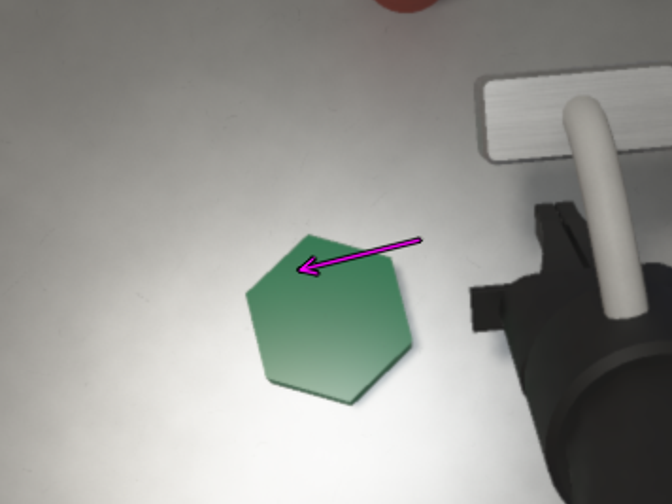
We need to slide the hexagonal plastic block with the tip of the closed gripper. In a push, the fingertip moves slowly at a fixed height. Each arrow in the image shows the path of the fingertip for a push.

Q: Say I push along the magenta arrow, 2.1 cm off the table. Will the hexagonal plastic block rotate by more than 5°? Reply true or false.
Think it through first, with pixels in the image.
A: The push goes from [419, 240] to [300, 269].
In the image, it goes mostly left.
The center of mass is at [330, 321].
The push's line passes above the center of mass.
Pushing left, above the center of mass, turns it counterclockwise.
Answer: true
